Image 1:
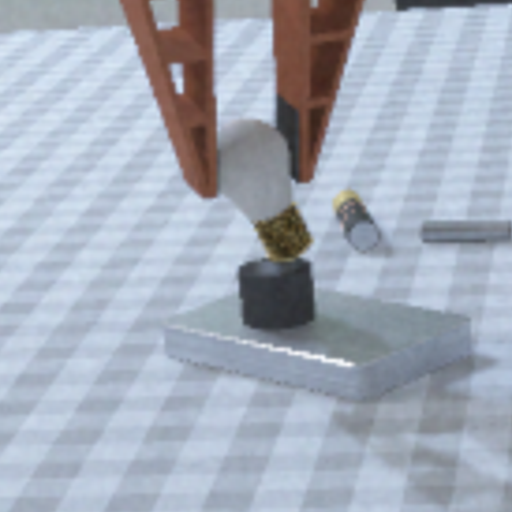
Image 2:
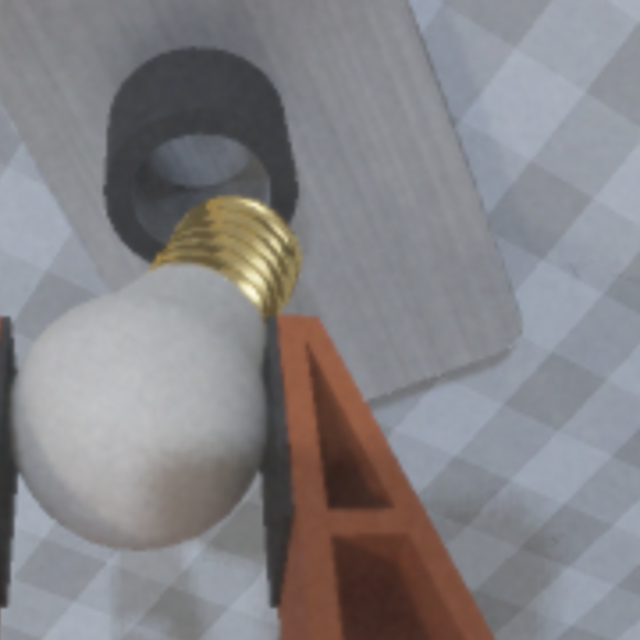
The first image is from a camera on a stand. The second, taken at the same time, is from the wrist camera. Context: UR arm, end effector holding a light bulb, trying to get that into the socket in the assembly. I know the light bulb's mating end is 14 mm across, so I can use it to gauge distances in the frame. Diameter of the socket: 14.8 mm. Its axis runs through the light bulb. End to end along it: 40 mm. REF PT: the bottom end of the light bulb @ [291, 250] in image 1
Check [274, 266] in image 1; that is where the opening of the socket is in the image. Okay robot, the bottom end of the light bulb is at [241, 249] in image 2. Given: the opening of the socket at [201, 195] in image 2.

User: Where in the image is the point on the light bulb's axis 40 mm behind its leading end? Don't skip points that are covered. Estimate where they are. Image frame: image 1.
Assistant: [229, 124]

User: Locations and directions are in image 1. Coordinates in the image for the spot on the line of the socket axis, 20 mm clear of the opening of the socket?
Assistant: [268, 196]

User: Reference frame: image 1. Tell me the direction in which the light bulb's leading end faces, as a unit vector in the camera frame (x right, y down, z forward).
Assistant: [0.40, 0.78, 0.48]

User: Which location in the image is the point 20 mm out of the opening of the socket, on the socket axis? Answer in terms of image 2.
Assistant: [208, 307]

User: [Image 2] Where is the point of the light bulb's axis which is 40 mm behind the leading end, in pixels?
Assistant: [86, 505]

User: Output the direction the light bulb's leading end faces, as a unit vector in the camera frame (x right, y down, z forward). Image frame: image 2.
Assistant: [0.37, -0.49, 0.79]

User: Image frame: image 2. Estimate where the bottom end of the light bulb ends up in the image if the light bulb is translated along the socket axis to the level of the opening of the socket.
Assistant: [238, 225]

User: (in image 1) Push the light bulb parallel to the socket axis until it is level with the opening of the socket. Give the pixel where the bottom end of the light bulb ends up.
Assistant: [293, 267]

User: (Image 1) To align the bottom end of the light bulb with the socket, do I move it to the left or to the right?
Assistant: left

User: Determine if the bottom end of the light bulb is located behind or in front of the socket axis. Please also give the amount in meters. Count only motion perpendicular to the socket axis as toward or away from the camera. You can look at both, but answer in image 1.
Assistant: in front, 0.0021 m

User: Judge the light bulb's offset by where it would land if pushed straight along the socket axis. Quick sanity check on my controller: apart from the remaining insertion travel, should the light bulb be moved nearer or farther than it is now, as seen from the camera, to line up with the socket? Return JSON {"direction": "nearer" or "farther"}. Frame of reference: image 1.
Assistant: {"direction": "farther"}

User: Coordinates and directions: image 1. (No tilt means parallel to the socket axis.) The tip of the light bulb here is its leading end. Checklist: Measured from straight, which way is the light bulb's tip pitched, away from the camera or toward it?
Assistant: The tip is pitched 8° away from the camera.

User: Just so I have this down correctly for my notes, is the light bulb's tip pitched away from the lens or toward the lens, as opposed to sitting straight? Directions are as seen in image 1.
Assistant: Away

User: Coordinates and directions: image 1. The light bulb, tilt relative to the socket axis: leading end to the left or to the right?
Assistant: right

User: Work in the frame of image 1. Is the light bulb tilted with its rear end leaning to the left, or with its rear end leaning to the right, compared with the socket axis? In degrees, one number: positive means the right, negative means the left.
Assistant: -20

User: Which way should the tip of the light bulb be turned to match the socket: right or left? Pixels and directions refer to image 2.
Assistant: Left

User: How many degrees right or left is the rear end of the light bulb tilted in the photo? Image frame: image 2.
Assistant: 21° left.

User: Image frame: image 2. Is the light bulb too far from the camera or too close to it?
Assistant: Too far from the camera, by 4.2 mm.

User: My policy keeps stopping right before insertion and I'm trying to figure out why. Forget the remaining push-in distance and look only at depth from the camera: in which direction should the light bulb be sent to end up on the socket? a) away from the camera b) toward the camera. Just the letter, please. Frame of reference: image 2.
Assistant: b
